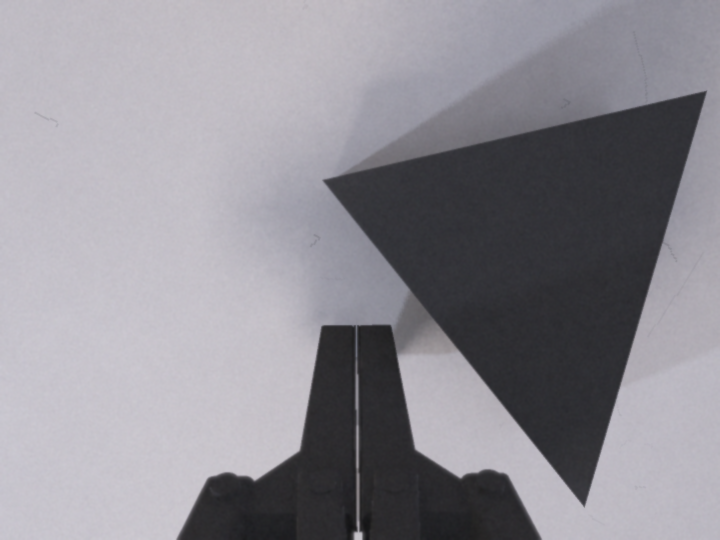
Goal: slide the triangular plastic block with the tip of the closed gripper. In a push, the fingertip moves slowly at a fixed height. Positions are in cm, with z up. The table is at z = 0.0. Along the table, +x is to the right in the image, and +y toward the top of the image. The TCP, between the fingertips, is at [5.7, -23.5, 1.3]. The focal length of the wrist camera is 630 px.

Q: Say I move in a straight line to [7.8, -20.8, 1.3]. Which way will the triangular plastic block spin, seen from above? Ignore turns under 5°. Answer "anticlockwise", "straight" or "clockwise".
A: clockwise

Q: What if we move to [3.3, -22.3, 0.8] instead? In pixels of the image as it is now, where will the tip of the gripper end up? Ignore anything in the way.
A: [258, 308]

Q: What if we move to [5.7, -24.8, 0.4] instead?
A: [356, 398]
